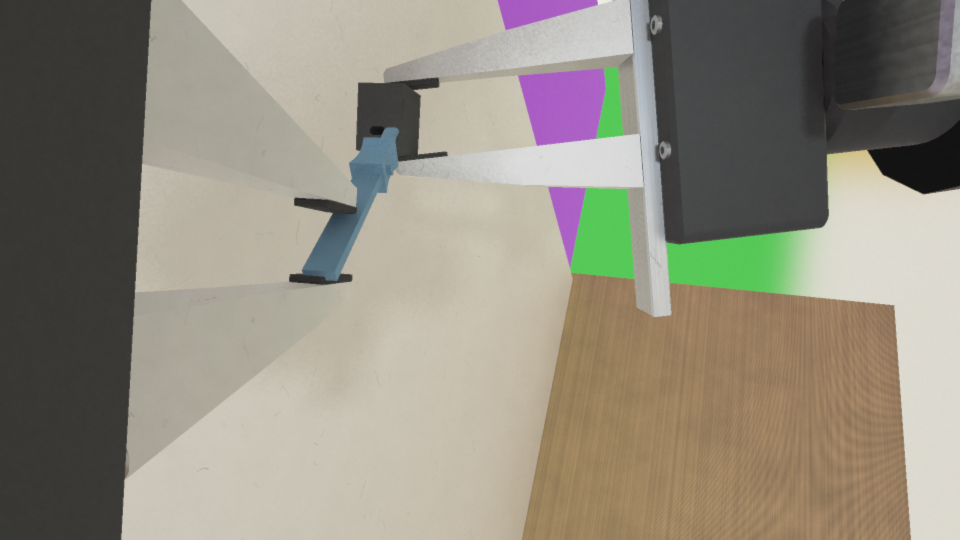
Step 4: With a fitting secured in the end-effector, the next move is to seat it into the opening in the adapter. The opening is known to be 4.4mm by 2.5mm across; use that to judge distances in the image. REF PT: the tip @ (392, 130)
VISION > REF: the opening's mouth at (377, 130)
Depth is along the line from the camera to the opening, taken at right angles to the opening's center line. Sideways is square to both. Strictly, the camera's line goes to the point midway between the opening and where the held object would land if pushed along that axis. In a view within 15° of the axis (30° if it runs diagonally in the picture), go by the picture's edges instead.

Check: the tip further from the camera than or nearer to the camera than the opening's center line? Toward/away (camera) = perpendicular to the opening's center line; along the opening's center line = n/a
nearer
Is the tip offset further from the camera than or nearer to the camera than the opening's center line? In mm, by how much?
nearer, 5 mm
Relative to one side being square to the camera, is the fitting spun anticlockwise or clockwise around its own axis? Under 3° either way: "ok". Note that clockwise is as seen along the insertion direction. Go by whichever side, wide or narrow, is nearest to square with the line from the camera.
anticlockwise
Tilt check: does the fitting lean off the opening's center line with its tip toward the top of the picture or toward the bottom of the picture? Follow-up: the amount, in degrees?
up, 29°
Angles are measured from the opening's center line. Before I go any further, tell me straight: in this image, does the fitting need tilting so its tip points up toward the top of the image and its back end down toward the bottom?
No
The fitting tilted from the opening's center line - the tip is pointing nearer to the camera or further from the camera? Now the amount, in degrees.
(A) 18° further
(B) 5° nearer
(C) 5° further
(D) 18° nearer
A
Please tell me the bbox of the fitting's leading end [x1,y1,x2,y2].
[386, 127, 398, 133]
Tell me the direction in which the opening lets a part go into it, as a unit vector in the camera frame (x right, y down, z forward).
[0.18, -0.10, 0.98]
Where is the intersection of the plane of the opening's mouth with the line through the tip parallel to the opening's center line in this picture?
(396, 132)
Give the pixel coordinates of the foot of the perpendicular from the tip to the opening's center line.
(372, 128)
